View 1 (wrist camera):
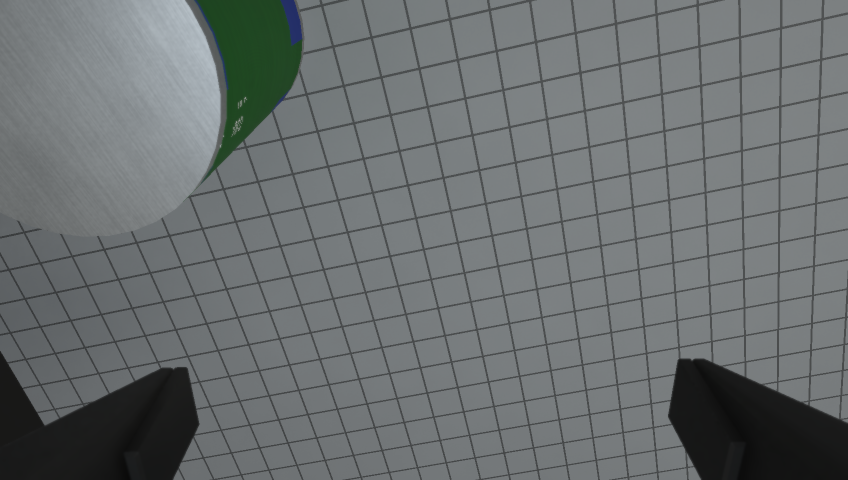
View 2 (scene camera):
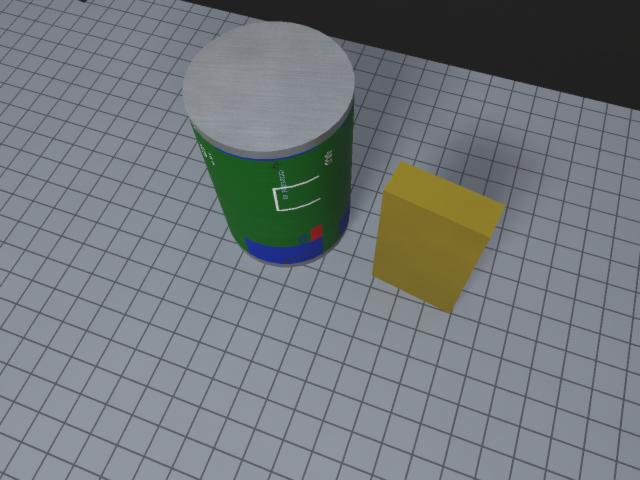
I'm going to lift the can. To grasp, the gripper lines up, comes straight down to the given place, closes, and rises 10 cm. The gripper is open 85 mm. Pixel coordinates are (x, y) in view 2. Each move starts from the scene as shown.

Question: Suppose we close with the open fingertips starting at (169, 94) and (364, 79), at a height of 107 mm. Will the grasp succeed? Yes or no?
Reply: Yes

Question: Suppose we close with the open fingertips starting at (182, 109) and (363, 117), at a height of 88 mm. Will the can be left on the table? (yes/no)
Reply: no

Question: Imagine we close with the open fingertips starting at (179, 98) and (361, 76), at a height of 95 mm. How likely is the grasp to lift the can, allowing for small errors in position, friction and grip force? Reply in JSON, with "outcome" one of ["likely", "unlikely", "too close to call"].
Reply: {"outcome": "likely"}
